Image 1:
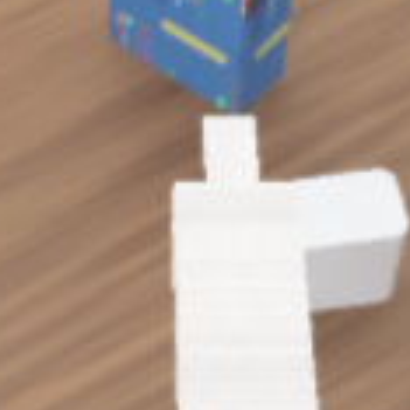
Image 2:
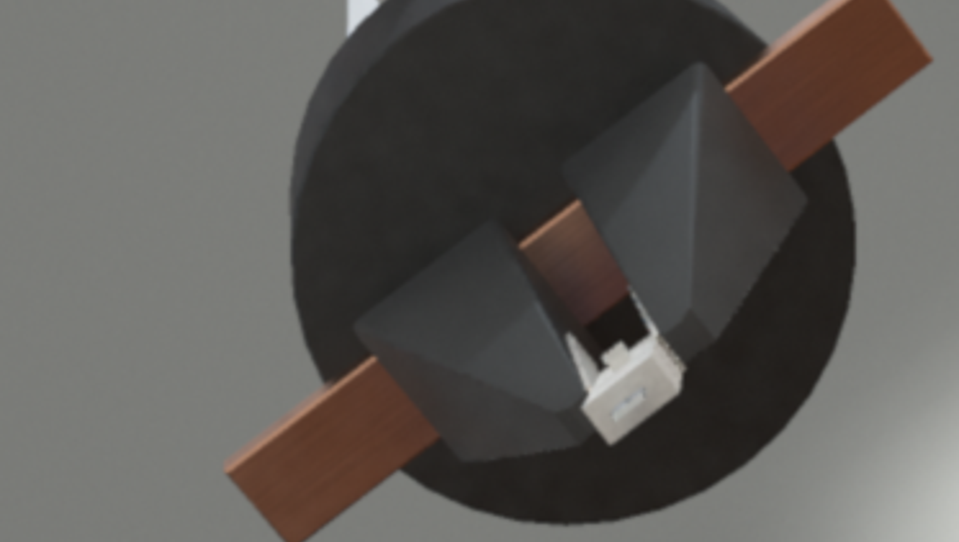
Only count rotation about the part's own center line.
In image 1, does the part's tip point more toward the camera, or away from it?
away
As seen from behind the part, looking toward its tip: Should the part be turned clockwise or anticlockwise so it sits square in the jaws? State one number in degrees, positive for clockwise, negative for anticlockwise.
0
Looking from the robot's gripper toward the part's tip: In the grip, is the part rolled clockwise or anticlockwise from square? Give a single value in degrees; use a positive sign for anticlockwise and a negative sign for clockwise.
0
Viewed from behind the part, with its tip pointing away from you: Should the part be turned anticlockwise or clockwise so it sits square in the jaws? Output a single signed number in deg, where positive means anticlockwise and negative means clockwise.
0
